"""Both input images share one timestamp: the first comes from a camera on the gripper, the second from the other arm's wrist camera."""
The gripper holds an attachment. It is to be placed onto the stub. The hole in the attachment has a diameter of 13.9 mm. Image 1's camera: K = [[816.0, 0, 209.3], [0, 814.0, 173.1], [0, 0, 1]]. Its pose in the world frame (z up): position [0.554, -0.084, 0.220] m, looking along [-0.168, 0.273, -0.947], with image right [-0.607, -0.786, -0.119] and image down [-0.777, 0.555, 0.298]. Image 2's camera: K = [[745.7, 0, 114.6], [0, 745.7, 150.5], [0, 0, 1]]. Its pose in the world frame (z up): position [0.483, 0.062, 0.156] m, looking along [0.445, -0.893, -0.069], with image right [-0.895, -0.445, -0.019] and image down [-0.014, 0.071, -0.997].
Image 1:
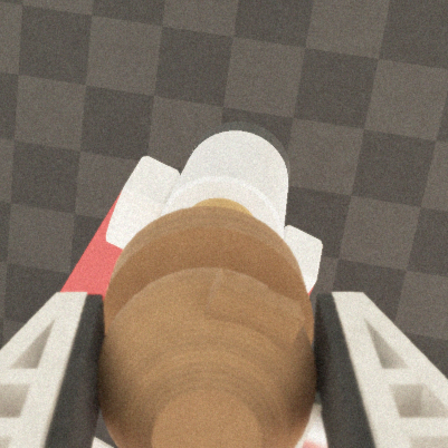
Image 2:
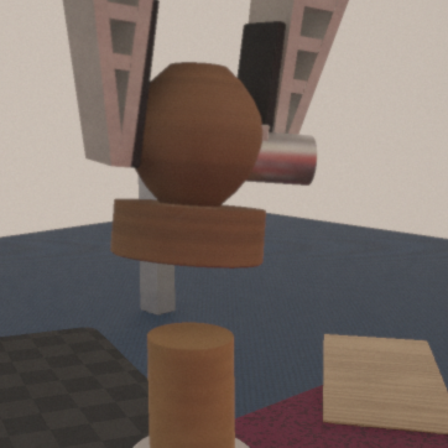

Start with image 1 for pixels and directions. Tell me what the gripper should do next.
Swing the attachment's rear end 6° left and 4° away from the camera, pivoting on its leading end. Move the attachment 0.8 mm left and 4.3 mm away from the camera. Then guide it straight on.
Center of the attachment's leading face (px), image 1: [207, 298]
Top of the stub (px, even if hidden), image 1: [204, 288]
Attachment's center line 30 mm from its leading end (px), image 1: [206, 437]
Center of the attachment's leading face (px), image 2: [185, 257]
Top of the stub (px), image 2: [190, 335]
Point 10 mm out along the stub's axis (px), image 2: [189, 271]
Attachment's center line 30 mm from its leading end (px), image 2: [198, 69]
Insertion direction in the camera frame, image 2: [0.02, 1.00, 0.07]
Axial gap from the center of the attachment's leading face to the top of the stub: 11.3 mm
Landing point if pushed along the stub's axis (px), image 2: [186, 326]
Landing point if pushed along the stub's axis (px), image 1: [217, 262]
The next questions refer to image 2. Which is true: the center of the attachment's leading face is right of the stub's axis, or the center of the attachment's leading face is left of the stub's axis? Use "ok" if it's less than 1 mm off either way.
ok
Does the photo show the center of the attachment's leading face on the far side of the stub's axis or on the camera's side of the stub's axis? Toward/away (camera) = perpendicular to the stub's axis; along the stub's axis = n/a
Far side
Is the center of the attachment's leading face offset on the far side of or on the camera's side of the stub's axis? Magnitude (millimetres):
Far side, 4.4 mm
